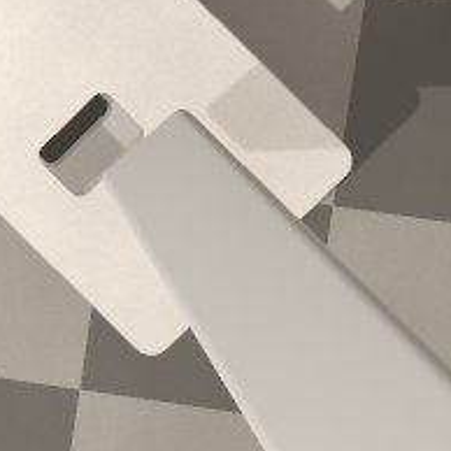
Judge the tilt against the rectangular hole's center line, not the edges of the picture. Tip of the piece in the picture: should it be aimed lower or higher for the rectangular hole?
lower
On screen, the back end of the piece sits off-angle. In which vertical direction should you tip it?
Up
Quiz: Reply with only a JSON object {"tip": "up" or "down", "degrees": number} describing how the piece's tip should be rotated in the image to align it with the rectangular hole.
{"tip": "down", "degrees": 5}
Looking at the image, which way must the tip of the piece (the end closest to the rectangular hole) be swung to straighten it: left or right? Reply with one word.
left
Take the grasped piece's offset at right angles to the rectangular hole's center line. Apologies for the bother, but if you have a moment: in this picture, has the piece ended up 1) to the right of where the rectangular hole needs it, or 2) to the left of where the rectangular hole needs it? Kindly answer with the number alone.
1
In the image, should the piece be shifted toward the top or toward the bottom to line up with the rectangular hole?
Toward the bottom
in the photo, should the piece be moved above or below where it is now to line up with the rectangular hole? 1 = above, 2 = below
2
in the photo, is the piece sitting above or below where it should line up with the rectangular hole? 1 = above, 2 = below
1
